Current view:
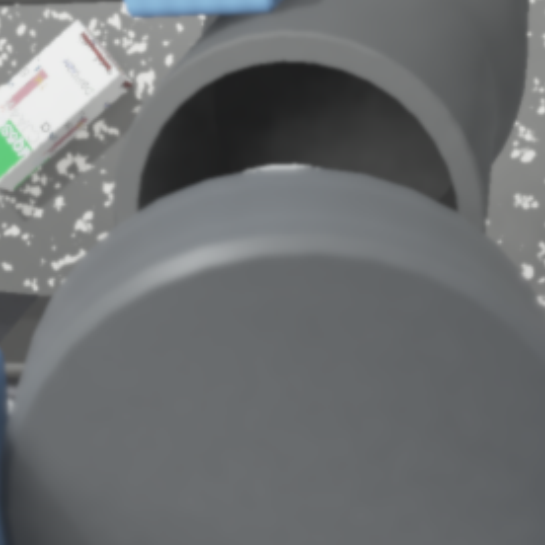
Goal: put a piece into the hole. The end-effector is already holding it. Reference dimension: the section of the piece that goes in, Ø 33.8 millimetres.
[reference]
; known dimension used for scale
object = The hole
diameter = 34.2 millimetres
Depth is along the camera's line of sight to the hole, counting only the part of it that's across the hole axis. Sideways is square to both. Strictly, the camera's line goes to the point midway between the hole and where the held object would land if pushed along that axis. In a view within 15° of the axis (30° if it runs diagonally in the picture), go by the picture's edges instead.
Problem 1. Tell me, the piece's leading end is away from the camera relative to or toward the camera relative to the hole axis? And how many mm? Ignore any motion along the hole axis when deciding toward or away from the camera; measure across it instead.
Away, 5.3 mm
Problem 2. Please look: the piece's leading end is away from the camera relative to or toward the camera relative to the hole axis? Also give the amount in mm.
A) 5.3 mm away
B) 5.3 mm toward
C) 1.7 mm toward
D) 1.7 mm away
A
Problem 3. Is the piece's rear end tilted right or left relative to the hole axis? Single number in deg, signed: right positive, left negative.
10
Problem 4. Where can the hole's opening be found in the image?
[296, 225]
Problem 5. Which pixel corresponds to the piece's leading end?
[288, 295]
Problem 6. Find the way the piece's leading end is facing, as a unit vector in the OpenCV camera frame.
[-0.03, -0.54, 0.84]
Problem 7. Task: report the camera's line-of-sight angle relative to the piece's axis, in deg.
25°
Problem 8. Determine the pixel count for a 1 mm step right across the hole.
9.5
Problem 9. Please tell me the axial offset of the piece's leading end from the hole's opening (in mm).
5.2 mm
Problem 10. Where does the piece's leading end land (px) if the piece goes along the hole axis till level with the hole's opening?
[295, 276]
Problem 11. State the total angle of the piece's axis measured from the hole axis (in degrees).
10°
